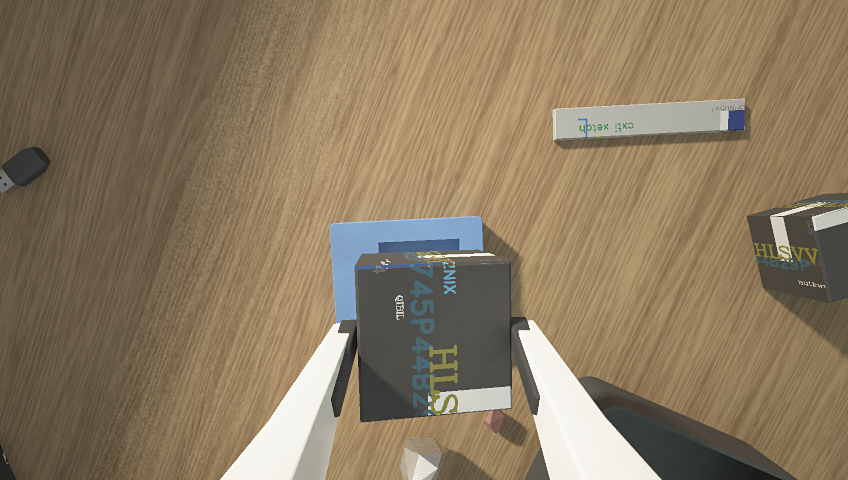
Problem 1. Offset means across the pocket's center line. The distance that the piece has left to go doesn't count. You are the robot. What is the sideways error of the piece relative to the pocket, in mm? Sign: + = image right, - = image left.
+2.6 mm
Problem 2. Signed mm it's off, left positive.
-2.6 mm
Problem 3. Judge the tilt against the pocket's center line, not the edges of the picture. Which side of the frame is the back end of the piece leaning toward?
Right
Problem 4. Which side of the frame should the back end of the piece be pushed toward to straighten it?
Left
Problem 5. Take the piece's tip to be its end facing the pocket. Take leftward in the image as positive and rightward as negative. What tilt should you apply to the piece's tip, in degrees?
-8°
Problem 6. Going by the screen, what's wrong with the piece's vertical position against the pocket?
It's high
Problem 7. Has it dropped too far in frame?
No
